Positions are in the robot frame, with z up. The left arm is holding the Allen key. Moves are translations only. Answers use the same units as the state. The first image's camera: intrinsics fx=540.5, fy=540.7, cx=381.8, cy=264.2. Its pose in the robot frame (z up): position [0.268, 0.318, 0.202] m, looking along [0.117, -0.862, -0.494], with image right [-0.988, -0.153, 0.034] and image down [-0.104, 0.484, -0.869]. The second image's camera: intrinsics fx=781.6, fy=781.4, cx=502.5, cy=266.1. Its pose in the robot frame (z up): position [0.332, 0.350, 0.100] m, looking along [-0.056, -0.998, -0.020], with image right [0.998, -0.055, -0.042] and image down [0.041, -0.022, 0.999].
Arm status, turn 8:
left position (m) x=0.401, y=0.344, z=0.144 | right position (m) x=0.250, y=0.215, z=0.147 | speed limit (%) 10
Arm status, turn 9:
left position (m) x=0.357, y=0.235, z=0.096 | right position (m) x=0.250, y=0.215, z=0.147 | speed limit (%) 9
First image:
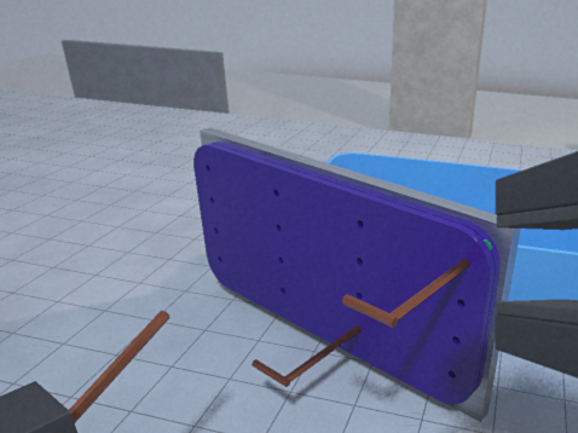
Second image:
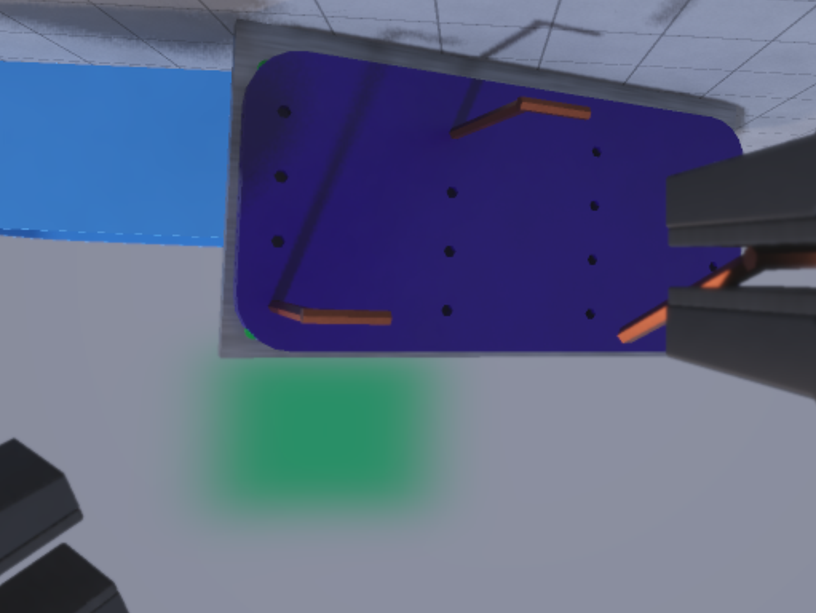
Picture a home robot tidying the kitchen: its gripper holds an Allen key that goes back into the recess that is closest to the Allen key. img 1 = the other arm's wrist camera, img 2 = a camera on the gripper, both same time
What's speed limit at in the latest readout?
9%

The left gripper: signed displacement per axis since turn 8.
x=-0.044, y=-0.109, z=-0.048
